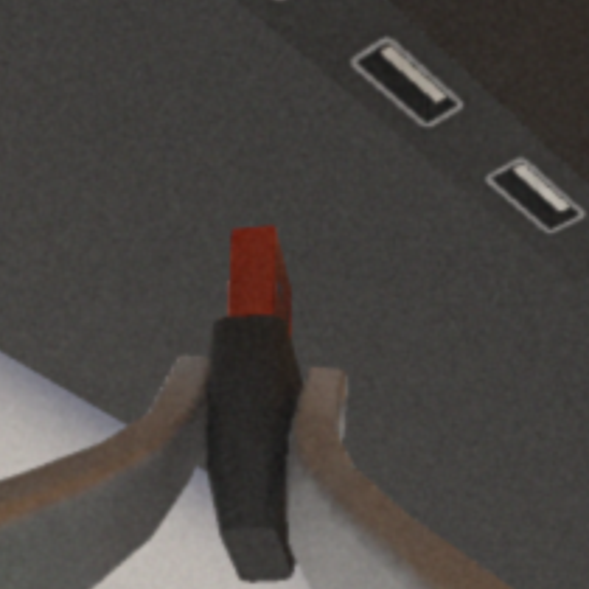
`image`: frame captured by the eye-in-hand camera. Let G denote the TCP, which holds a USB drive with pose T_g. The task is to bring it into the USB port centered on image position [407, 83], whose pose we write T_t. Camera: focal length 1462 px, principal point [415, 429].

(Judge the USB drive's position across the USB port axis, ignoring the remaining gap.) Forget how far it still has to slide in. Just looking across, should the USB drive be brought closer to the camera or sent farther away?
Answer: closer

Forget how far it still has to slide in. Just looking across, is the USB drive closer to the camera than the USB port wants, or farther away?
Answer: farther away

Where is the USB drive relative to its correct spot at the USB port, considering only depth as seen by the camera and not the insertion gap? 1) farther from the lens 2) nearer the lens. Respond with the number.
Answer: 1

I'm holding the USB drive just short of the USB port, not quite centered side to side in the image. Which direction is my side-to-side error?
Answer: Leftward.

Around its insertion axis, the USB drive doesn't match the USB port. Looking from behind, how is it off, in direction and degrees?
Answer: Clockwise by 36°

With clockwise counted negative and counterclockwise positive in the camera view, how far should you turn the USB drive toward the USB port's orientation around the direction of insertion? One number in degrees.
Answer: +36°

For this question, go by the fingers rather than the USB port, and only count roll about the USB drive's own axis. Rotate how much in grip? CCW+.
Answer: -8°

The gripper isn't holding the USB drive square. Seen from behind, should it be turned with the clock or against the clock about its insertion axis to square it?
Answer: It should be turned with the clock.

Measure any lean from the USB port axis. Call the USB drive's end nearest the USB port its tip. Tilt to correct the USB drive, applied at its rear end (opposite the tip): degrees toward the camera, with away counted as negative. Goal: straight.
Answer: 3°

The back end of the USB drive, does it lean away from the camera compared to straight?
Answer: Yes

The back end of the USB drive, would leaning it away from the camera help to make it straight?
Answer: No

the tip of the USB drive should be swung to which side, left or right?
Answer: right
